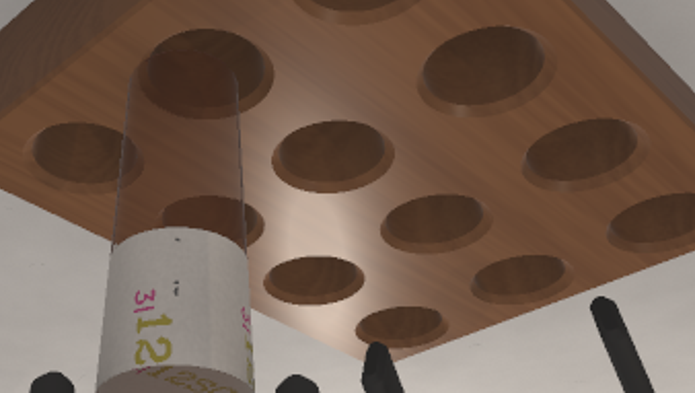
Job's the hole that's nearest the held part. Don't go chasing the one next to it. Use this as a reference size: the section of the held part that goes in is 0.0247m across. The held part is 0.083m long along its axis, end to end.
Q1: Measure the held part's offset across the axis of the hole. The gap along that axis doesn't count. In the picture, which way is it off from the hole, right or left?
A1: left
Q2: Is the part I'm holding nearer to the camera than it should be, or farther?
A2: It's farther than it should be.
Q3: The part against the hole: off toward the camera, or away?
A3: away
